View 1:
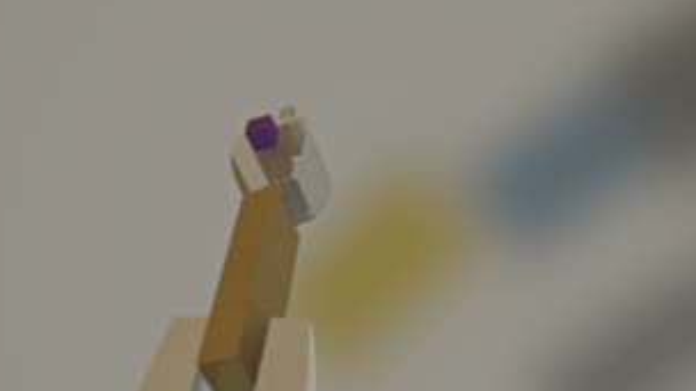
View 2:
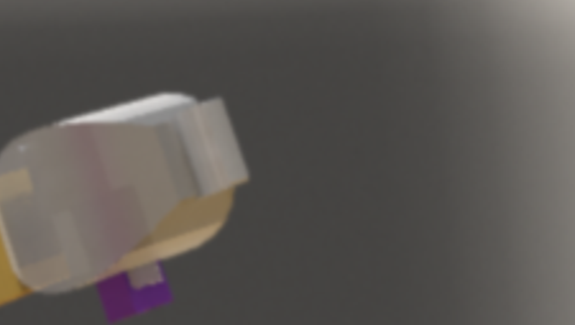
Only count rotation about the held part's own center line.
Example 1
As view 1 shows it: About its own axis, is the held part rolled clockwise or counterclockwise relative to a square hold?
counterclockwise
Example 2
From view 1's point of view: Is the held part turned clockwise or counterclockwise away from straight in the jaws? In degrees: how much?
counterclockwise, 17 degrees
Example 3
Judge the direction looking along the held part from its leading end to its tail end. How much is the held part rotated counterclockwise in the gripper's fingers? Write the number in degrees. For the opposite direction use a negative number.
-17
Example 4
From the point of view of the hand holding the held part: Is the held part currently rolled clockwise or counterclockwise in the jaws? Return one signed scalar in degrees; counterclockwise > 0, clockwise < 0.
17
